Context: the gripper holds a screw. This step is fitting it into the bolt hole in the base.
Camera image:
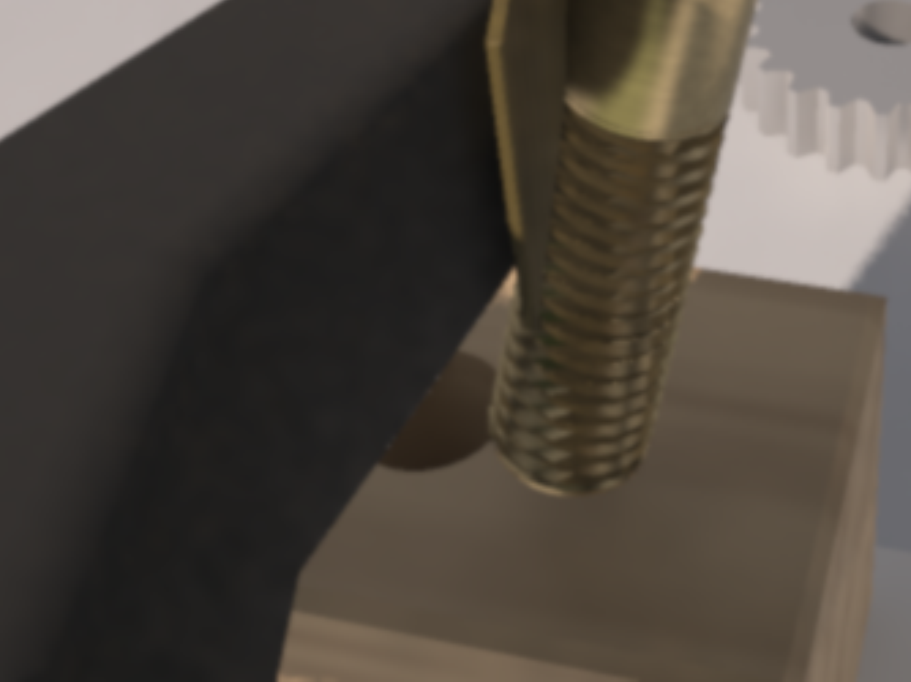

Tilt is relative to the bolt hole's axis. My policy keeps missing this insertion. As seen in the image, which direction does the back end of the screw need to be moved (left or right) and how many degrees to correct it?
Left, 12 degrees
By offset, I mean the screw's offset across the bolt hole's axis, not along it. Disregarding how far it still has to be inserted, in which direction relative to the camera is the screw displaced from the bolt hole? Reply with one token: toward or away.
toward
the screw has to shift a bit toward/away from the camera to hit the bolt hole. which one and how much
away, 8.7 mm
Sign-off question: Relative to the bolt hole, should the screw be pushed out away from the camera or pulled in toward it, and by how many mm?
Out away from the camera, 8.7 mm
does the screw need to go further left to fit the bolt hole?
yes
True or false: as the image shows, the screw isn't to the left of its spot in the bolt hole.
True
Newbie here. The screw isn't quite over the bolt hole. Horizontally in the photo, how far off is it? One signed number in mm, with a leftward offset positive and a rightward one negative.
-8.5 mm
